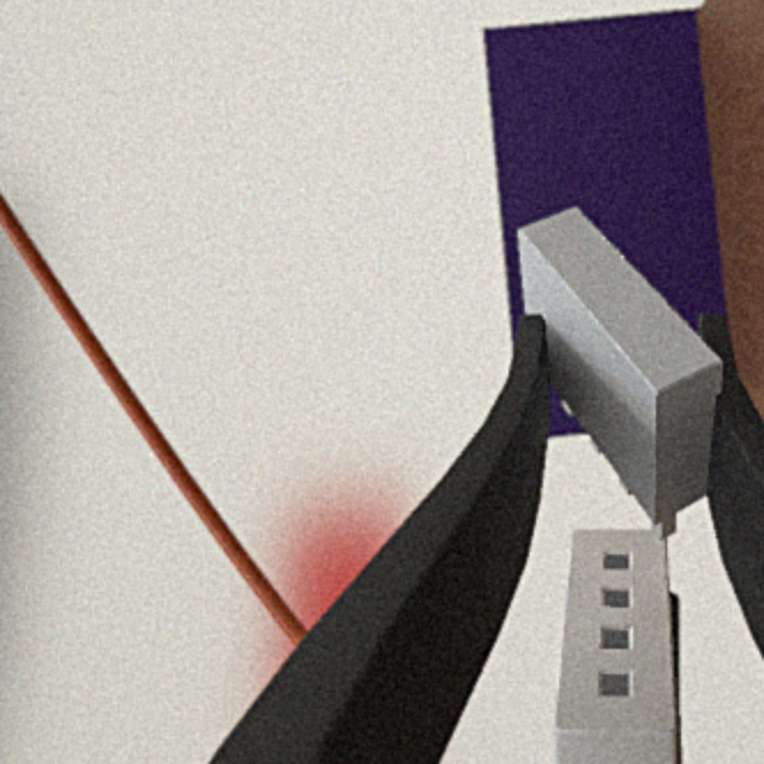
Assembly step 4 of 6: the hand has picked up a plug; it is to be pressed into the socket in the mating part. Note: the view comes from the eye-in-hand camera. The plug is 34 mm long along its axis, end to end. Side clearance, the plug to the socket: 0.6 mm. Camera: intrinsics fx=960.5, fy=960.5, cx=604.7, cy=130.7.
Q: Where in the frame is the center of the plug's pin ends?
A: (616, 465)

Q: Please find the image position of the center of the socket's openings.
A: (616, 615)

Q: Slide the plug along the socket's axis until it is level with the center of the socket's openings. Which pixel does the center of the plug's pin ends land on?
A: (617, 598)

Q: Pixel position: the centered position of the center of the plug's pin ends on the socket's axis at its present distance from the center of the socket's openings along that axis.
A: (615, 479)

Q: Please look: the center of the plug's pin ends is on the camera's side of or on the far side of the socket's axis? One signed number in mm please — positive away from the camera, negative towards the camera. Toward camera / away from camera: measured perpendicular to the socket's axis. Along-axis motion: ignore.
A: 3.5

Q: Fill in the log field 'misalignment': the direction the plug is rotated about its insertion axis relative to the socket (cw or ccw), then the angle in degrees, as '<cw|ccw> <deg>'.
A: ccw 32

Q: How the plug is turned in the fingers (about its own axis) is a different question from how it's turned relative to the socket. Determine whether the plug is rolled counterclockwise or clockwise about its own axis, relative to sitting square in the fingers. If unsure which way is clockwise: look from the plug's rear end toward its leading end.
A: counterclockwise

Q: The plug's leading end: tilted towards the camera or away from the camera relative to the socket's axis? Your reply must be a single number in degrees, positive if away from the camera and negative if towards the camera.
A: 20
